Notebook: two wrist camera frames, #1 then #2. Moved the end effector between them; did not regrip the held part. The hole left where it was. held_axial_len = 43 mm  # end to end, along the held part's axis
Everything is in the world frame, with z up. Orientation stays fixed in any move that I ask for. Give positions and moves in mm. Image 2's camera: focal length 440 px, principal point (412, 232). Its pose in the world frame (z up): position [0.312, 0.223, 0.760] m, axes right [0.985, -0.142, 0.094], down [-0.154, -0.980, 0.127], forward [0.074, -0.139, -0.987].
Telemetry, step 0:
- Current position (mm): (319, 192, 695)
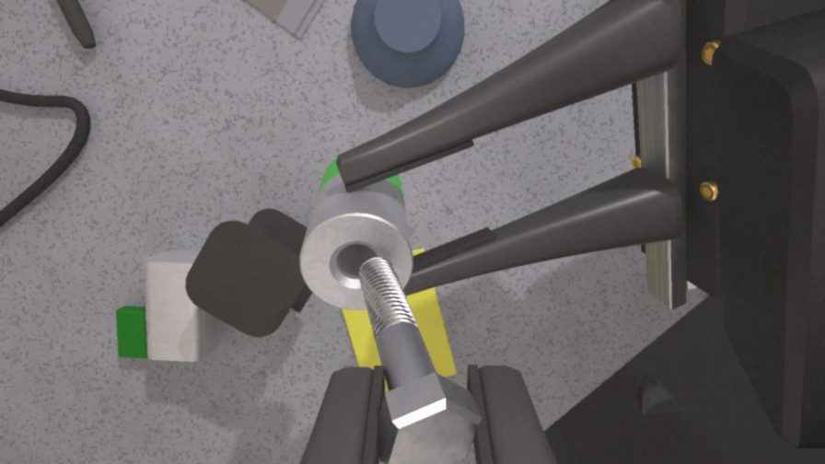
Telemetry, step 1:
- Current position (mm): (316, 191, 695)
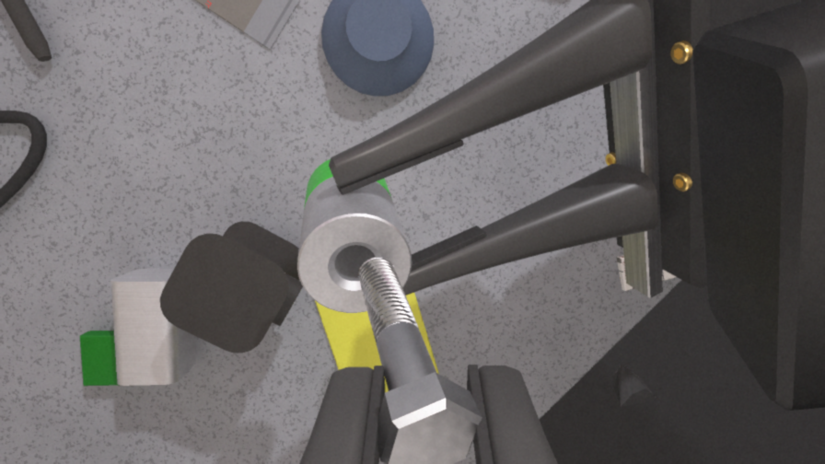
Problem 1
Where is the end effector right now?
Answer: (316, 191, 695)
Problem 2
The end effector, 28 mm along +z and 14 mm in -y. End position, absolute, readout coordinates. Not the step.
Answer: (316, 177, 723)
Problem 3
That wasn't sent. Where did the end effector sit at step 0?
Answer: (319, 192, 695)
